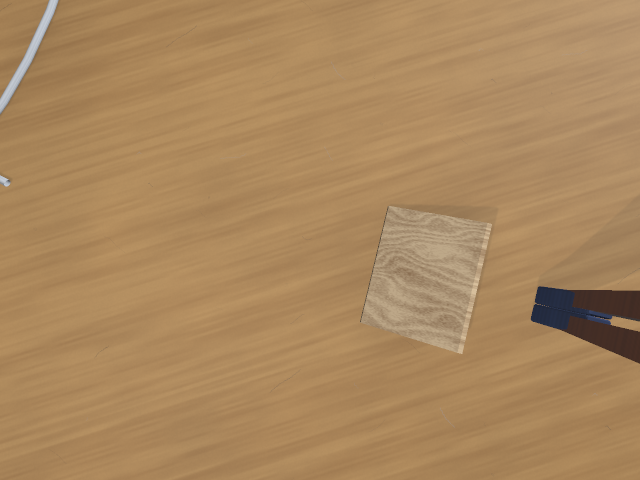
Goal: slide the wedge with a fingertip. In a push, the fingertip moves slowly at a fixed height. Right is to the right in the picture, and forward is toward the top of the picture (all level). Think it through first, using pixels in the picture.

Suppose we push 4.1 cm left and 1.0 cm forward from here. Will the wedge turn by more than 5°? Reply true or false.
Center of mass: (432, 277)
Path: (543, 305) to (450, 282)
The line of the push goes through the center of mass.
That leaves almost no lever to turn it.
Answer: false
